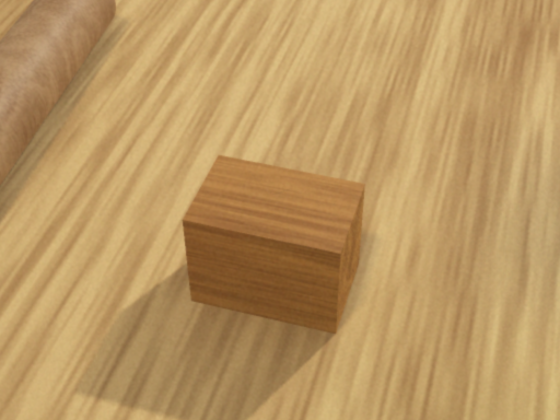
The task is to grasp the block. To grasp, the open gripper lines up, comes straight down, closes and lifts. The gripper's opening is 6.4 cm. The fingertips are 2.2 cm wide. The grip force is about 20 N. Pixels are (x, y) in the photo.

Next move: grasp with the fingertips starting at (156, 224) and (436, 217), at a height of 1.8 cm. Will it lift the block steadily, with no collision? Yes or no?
Yes
